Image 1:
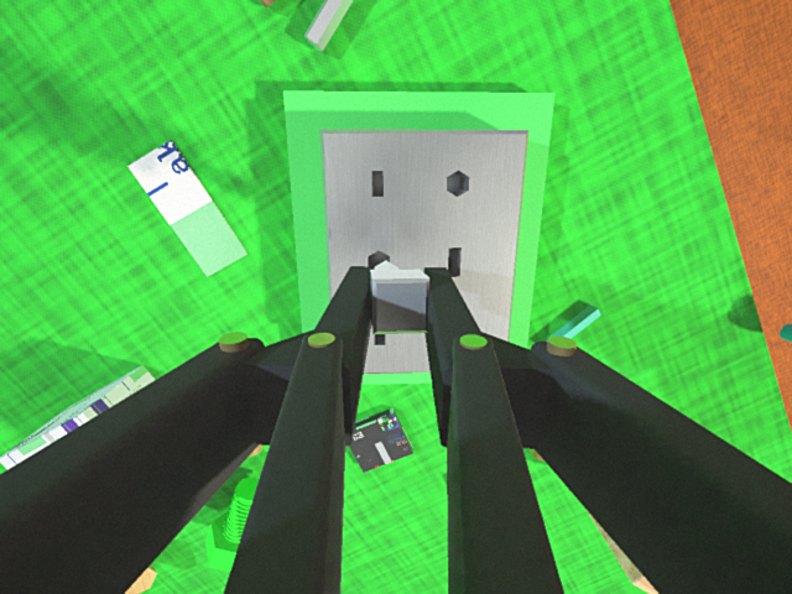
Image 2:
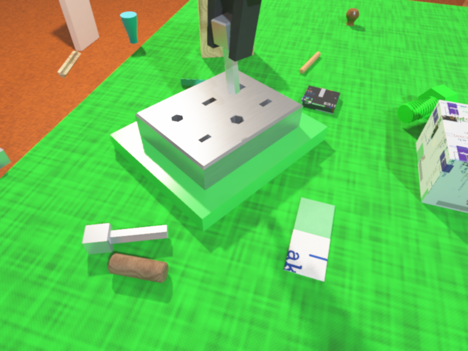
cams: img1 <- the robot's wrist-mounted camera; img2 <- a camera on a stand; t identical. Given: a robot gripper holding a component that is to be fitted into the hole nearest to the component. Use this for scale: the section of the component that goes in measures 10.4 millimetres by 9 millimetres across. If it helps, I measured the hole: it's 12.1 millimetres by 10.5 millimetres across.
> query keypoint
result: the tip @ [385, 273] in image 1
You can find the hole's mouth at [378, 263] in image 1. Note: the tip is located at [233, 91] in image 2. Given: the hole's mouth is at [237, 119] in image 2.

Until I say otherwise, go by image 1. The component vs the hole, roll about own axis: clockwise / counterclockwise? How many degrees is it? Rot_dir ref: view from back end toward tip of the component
clockwise, 1°
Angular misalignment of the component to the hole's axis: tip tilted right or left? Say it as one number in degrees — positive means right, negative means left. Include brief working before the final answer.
Tip at [385, 273]
50 mm back along its center line: [398, 301]
If it were straight, that would be at [388, 316]
The difference has a component of 10.3 px right
At about 3.65 px/mm, that's 10.3 / 3.65 = 2.8 mm
Its back end leans asin(2.8 / 50) = 3° that way, so its tip points left
Answer: -3
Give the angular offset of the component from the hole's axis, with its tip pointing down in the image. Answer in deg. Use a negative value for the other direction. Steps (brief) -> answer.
Tip at [385, 273]
50 mm back along its center line: [398, 301]
If it were straight, that would be at [388, 316]
The difference has a component of 14.5 px up in the image
At about 3.46 px/mm, that's 14.5 / 3.46 = 4.2 mm
Its back end leans asin(4.2 / 50) = 5° that way, so its tip points down in the image
Answer: 5
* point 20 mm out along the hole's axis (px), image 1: [378, 273]
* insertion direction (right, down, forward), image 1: [-0.04, -0.29, 0.95]
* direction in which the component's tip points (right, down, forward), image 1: [-0.09, -0.21, 0.97]
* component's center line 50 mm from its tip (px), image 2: [227, 28]
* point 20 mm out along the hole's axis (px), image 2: [237, 99]
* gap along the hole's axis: 26.2 mm
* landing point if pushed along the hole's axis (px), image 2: [233, 118]
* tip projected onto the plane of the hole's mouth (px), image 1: [385, 260]
